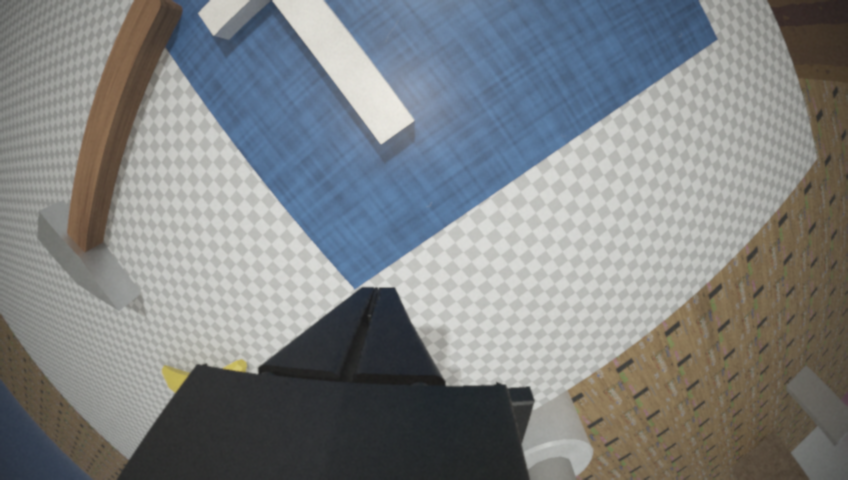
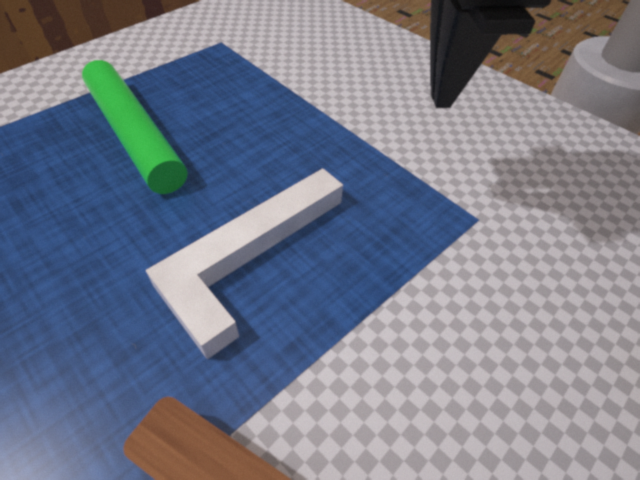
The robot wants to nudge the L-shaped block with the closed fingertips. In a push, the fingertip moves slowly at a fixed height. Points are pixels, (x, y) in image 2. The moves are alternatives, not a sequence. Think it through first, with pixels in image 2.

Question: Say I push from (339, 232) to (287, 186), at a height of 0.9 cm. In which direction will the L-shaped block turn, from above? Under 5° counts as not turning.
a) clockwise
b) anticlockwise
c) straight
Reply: Center of mass: (243, 249)
Looking along the push, its line passes 5.4 cm right of the center of mass.
Pushing on the right turns it counterclockwise.
Answer: b

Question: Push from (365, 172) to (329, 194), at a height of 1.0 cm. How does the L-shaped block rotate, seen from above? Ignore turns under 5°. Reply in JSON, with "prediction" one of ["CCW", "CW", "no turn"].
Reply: Center of mass: (243, 249)
The line of the push goes through the center of mass.
That leaves almost no lever to turn it.
Answer: {"prediction": "no turn"}

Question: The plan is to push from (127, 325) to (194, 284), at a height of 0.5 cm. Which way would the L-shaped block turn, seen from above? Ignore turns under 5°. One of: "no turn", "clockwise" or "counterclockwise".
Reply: Center of mass: (243, 249)
The line of the push goes through the center of mass.
That leaves almost no lever to turn it.
Answer: no turn

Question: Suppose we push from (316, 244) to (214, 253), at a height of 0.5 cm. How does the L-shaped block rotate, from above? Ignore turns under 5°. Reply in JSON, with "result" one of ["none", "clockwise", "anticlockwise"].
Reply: Center of mass: (243, 249)
Looking along the push, its line passes 0.2 cm right of the center of mass.
The fingertip meets that side 57° from head-on, so it slides along it, and the force ends up right of the center of mass.
That turns it counterclockwise.
Answer: {"result": "anticlockwise"}

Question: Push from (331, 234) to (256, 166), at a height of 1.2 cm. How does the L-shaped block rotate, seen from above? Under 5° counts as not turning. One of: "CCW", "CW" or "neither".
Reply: Center of mass: (243, 249)
Looking along the push, its line passes 4.7 cm right of the center of mass.
Pushing on the right turns it counterclockwise.
Answer: CCW

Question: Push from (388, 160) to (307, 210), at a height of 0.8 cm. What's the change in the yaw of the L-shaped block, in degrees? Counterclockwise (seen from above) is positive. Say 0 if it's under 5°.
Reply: Center of mass: (243, 249)
The line of the push goes through the center of mass.
That leaves almost no lever to turn it.
Answer: 0

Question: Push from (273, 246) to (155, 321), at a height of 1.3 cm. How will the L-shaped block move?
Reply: Center of mass: (243, 249)
Looking along the push, its line passes 1.2 cm left of the center of mass.
Pushing on the left turns it clockwise.
Answer: It slides, and turns clockwise by about 10° (seen from above).

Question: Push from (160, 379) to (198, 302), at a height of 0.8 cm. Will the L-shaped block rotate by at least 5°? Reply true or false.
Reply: Center of mass: (243, 249)
Looking along the push, its line passes 1.1 cm left of the center of mass.
The fingertip meets that side 34° from head-on, so it slides along it, and the force ends up near the center of mass.
Answer: false
